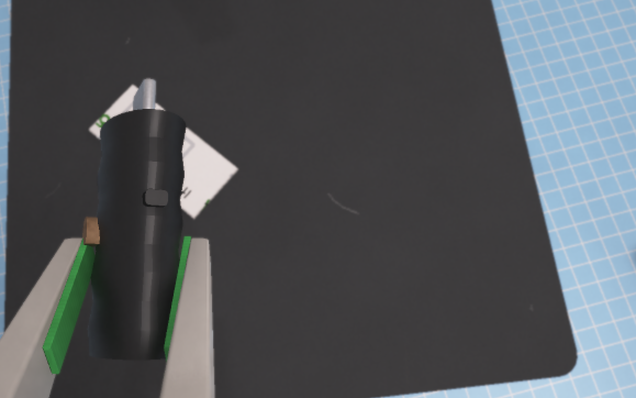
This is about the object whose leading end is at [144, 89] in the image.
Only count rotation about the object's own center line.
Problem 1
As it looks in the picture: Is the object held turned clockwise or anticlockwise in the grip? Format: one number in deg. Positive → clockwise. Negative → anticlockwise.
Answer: 23

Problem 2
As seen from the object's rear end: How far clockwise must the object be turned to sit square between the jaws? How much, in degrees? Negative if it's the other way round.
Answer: -23
